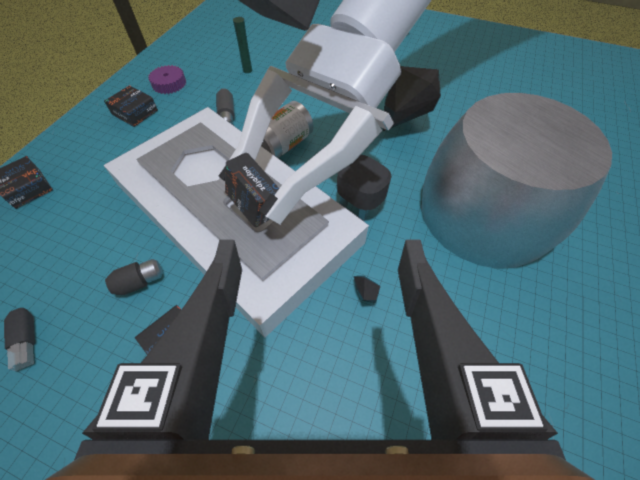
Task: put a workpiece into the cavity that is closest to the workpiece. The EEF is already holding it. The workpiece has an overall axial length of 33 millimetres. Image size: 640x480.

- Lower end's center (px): x=249, y=203
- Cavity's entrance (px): x=251, y=207
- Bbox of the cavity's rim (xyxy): [223, 186, 279, 231]
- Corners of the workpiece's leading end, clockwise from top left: x=223, y=190, x=244, y=180, x=275, y=216, x=255, y=228
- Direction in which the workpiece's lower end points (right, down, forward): [-0.24, 0.45, 0.86]
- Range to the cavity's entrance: 28.5 cm
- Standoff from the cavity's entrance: 13.1 mm
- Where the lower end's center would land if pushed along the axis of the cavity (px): x=252, y=214
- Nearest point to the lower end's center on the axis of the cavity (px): x=248, y=197
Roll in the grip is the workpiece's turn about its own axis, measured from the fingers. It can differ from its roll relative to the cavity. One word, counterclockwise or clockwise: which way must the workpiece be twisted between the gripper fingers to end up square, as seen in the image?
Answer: clockwise
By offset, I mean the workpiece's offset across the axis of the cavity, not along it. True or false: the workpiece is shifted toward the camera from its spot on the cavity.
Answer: True
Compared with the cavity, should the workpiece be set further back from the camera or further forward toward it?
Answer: Further back
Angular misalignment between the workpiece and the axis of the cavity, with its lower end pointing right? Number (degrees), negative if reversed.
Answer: -11.9
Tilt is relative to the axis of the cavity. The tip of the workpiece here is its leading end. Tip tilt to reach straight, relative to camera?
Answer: 9.1° toward the camera.
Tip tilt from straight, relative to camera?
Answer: 9.1° away from the camera.
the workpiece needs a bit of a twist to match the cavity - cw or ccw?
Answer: ccw
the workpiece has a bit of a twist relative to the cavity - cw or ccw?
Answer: cw
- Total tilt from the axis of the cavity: 14.9°
